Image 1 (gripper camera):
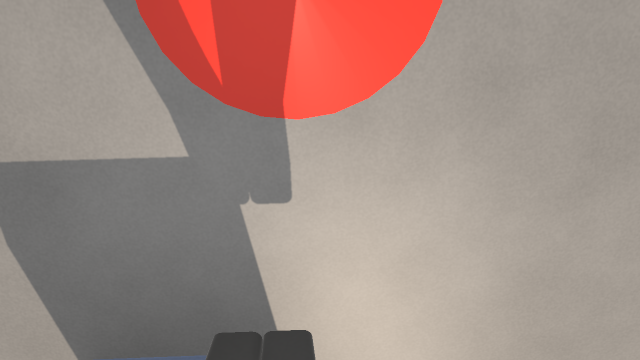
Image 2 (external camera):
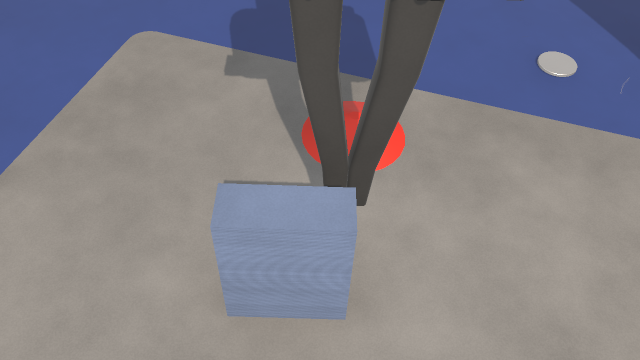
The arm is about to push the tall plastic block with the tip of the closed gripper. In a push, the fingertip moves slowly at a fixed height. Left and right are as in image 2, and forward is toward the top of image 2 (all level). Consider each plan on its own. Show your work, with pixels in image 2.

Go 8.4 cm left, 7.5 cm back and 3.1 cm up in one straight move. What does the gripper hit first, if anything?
Path of the gripper's tip: (345, 195) to (95, 307)
Height above the table: 2.7 cm to 5.8 cm
After 3.3 cm, a finger hits the tall plastic block at (278, 185).
Answer: The tall plastic block

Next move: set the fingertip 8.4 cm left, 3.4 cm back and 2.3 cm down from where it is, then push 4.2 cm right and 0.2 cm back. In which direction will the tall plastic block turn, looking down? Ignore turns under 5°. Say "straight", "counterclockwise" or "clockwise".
Center of mass: (286, 256)
Path: (151, 284) to (248, 290)
The line of the push goes through the center of mass.
That leaves almost no lever to turn it.
Answer: straight

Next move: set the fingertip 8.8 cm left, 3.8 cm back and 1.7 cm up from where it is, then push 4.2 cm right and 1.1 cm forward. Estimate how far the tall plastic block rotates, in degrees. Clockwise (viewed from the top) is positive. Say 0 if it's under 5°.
Center of mass: (286, 256)
Path: (119, 239) to (234, 217)
Looking along the push, its line passes 1.5 cm left of the center of mass.
Pushing on the left turns it clockwise.
Answer: 12
